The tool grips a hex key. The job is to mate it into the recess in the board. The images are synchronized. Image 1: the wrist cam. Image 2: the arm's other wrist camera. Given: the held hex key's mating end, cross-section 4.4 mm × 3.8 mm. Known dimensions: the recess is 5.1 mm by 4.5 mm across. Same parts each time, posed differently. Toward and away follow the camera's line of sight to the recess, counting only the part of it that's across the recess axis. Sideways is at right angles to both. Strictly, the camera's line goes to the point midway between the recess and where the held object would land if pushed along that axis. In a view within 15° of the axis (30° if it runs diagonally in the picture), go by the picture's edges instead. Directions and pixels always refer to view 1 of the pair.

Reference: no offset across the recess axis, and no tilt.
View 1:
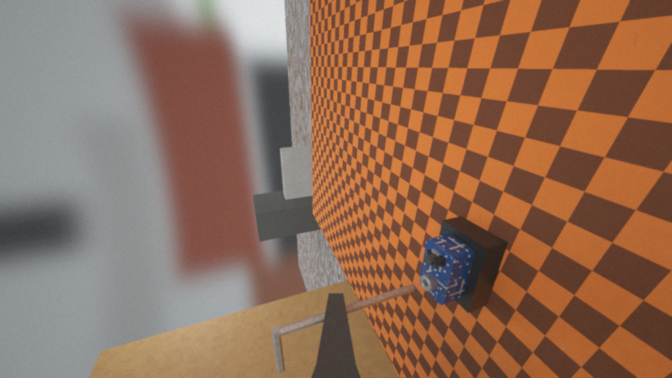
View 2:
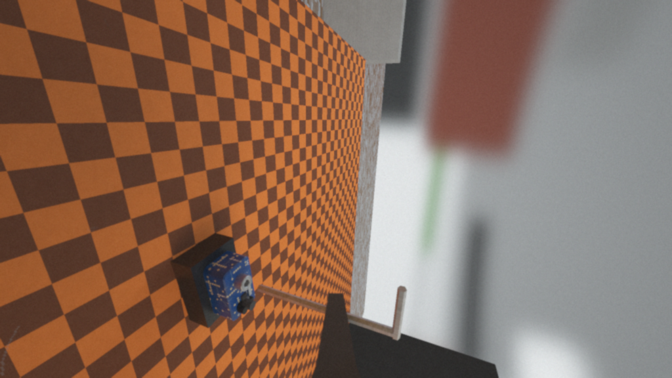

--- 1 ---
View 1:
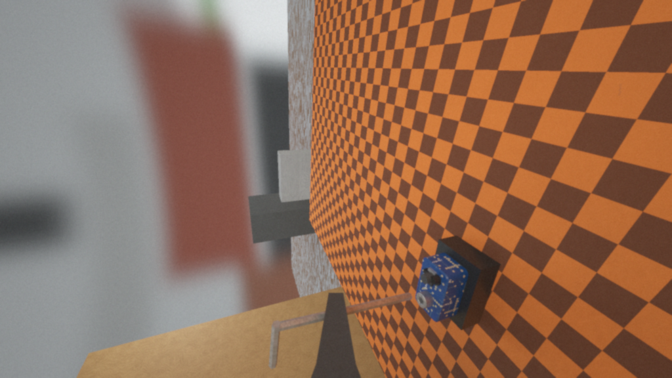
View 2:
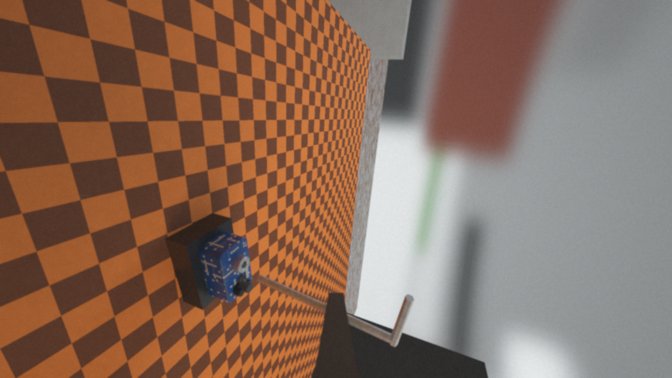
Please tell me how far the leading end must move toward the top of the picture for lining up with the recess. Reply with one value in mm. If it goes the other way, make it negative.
-4
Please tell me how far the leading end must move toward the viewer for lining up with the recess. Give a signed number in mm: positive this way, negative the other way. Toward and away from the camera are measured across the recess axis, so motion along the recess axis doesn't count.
-5
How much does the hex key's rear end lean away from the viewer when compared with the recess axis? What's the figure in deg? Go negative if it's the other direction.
-5
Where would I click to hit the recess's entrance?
(420, 300)

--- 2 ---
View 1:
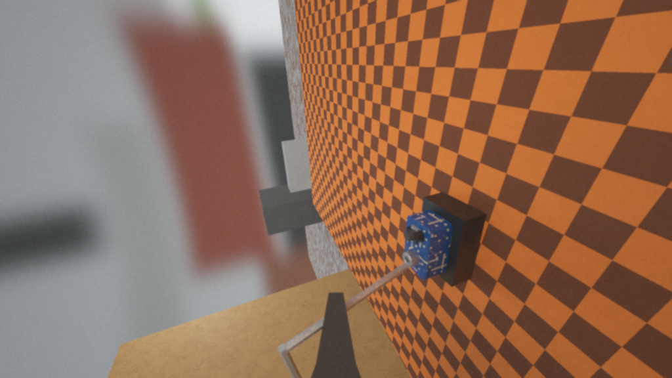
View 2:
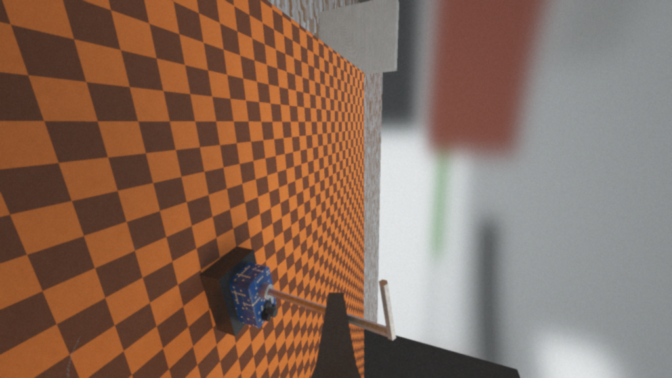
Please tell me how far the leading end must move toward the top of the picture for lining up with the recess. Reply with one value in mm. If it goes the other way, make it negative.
3
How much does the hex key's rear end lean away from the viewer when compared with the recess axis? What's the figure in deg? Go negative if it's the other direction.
-1
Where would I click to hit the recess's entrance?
(406, 259)

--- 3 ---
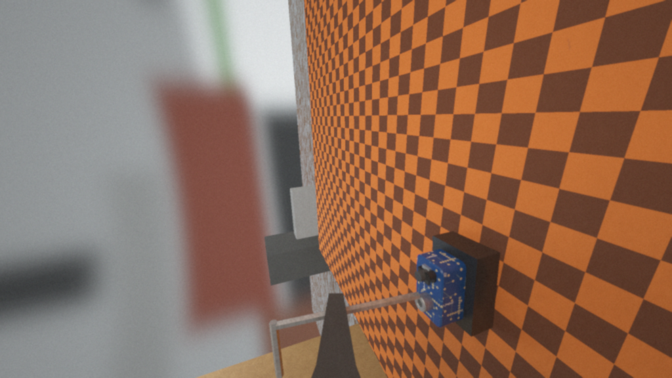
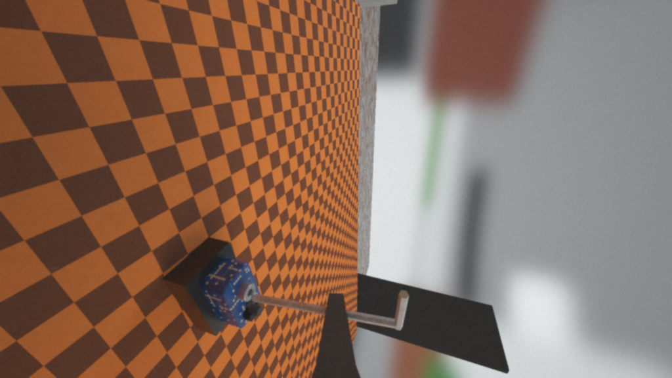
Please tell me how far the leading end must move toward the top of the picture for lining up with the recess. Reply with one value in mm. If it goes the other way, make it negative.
-4
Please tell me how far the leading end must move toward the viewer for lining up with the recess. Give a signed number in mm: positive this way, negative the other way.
-3
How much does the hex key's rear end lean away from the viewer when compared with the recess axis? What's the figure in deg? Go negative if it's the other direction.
5
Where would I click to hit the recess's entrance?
(419, 303)

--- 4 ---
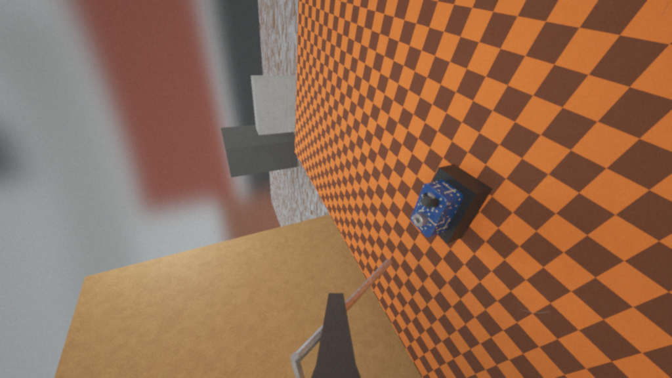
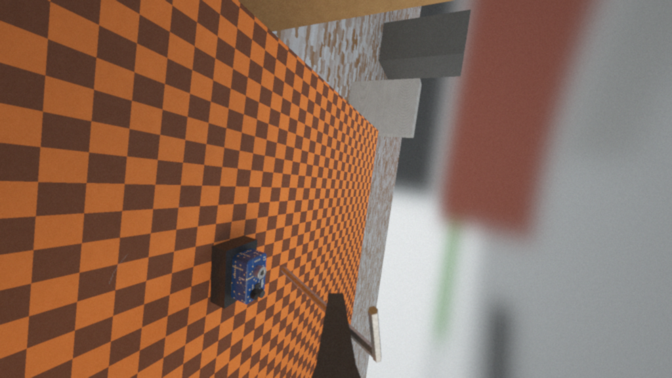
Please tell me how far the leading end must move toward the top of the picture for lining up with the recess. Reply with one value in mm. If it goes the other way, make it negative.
20
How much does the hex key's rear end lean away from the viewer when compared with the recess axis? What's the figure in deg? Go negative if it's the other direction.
-15
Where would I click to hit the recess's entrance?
(417, 220)

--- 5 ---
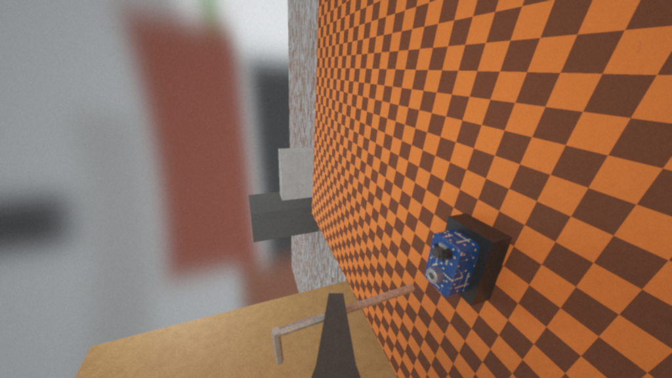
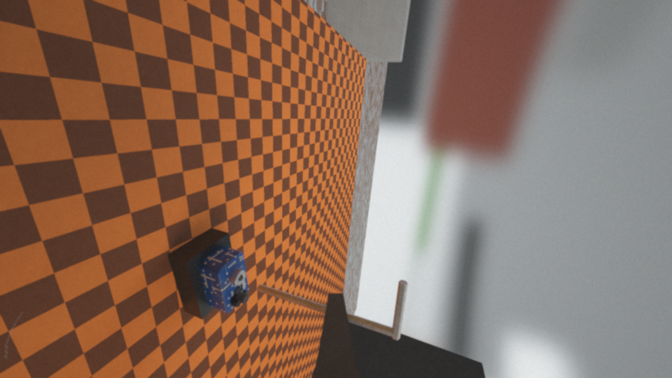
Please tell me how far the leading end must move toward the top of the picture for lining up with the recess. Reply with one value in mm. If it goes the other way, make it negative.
3
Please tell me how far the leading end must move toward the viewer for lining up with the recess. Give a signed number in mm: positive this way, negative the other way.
-1
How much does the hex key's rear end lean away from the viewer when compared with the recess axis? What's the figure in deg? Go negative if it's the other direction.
2
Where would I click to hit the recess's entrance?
(431, 276)
